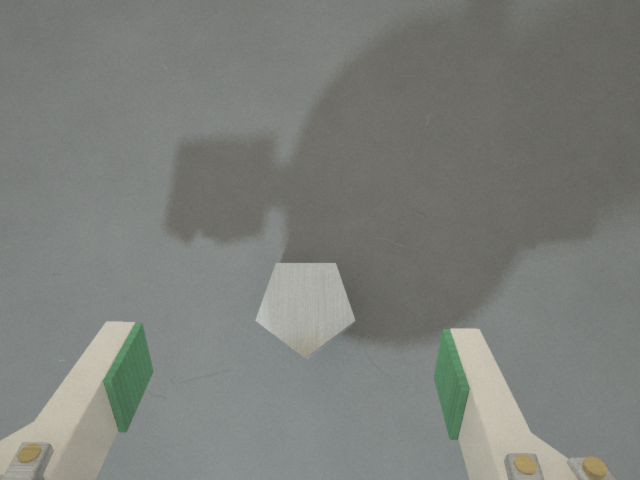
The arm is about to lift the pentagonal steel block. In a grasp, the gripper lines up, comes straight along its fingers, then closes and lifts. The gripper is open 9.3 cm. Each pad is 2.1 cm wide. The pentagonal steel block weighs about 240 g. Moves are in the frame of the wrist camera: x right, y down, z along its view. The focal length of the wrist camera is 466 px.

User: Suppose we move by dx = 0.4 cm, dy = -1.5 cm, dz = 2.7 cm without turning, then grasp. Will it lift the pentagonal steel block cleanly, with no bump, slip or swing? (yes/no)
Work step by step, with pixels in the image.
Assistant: Open fingertips: (185, 291) and (429, 295)
Their height above the table: 4.3 cm
Way in: clear.
Between the pads: nothing. They close 1.0 cm short of it.
Answer: no
